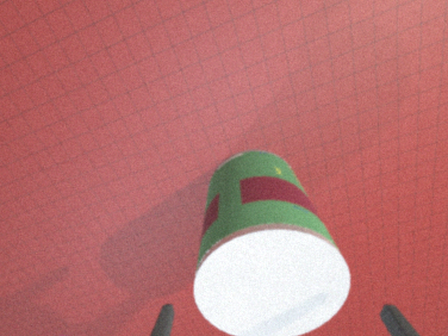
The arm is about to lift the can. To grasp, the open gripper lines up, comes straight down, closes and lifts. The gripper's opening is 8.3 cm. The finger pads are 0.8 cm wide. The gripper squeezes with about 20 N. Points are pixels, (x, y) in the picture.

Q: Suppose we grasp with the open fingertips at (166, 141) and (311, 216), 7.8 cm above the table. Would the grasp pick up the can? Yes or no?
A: No
